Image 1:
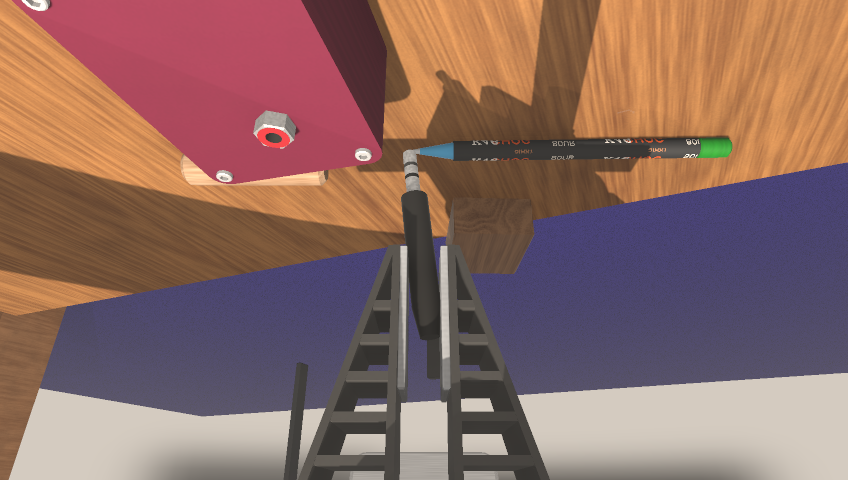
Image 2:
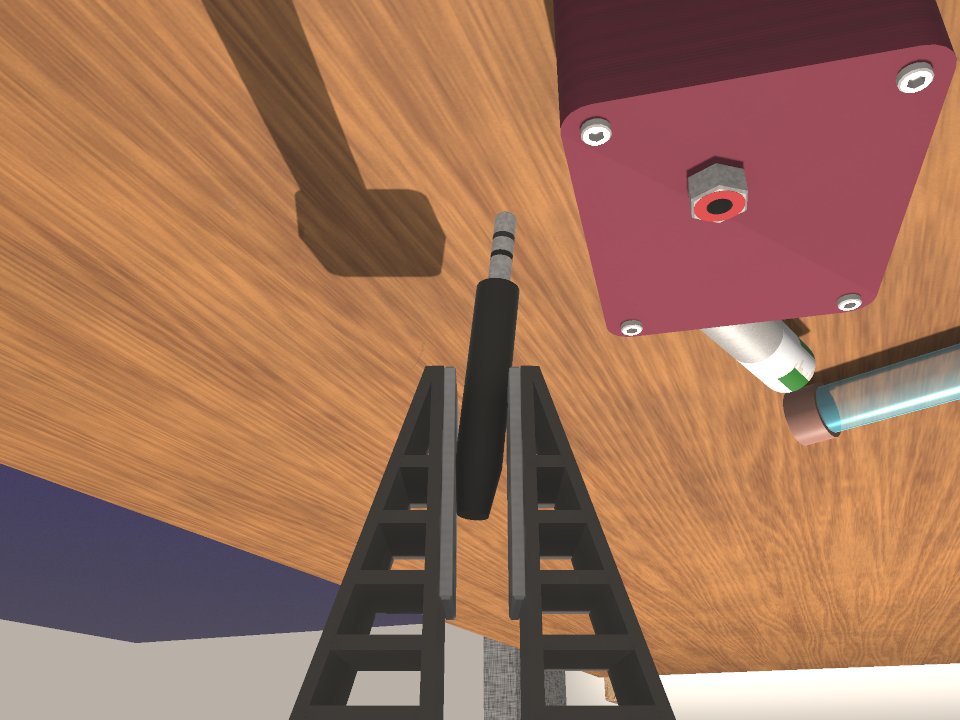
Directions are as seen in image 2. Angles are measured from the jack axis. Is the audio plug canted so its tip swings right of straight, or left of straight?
Right

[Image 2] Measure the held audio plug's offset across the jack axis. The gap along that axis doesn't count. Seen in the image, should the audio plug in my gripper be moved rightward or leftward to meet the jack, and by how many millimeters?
Rightward, 35 mm

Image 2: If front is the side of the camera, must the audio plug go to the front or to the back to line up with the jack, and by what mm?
To the back, 9 mm.
